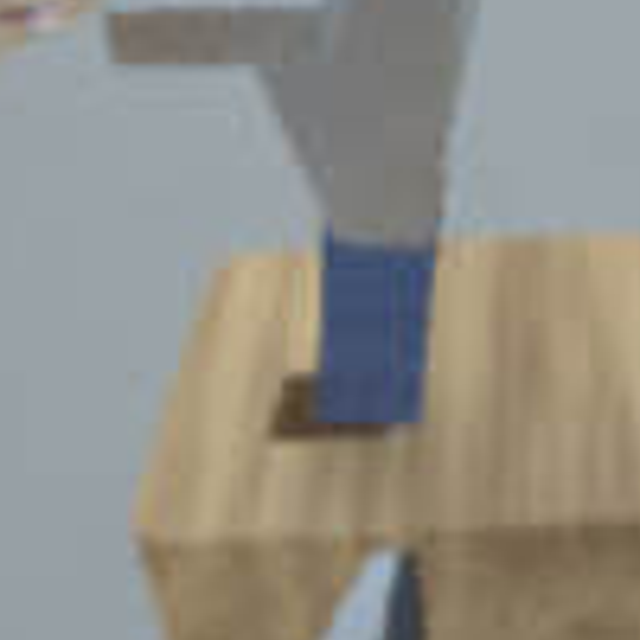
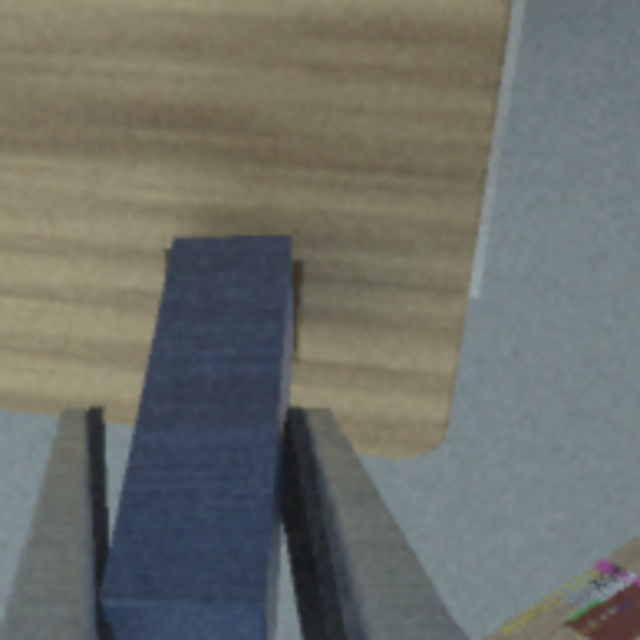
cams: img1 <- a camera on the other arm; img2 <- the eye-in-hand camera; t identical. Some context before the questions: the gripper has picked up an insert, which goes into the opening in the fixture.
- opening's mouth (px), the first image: (334, 402)
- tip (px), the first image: (370, 390)
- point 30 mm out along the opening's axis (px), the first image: (304, 204)
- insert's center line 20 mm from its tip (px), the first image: (377, 269)
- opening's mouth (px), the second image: (233, 307)
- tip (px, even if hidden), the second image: (234, 285)
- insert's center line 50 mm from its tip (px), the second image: (198, 570)
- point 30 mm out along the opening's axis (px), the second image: (184, 488)
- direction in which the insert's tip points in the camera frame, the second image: [0.17, -0.60, 0.78]
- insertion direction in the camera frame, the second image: [0.26, -0.71, 0.65]
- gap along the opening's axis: 1.9 mm
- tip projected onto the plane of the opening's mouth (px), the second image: (237, 274)
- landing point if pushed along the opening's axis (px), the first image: (372, 402)
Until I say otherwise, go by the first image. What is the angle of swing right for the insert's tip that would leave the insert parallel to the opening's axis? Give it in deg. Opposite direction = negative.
8.2
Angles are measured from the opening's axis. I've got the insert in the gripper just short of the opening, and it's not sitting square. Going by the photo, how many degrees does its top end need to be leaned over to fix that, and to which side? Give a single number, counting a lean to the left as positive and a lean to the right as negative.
8.2°
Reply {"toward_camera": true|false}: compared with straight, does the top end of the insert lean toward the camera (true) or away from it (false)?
{"toward_camera": true}
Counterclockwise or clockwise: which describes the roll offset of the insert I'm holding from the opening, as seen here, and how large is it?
Counterclockwise, 3.5°.
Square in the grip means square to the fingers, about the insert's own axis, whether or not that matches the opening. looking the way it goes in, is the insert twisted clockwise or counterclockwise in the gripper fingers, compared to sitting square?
counterclockwise
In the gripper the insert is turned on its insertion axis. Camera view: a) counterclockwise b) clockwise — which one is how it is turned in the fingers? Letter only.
a
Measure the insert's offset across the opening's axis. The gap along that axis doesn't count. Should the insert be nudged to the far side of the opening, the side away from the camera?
Yes
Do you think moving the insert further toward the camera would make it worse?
Yes
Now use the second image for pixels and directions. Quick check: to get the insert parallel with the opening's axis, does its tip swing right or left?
right
